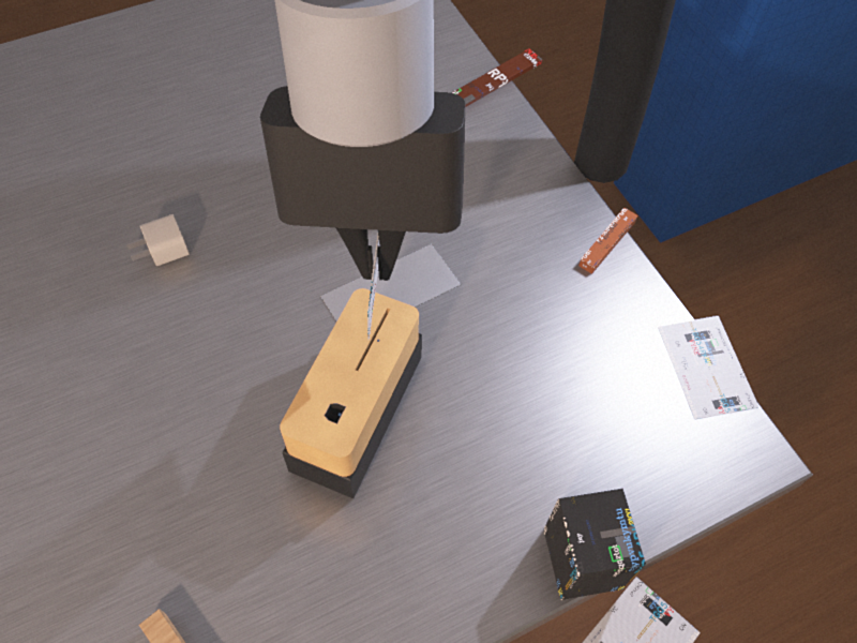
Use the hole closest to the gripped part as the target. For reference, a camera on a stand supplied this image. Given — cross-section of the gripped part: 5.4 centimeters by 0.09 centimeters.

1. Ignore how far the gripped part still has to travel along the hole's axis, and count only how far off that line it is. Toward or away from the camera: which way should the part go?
Toward the camera
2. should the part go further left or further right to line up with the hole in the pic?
further left
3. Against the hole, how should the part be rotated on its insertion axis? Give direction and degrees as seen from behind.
Clockwise 17°
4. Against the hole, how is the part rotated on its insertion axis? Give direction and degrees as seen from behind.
Anticlockwise 17°
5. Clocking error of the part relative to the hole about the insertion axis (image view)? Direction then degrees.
CCW 17 deg
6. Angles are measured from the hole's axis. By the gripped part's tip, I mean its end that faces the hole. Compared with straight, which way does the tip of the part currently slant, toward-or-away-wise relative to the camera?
Away from the camera
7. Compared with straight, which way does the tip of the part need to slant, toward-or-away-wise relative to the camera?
Toward the camera
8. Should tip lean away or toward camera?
toward
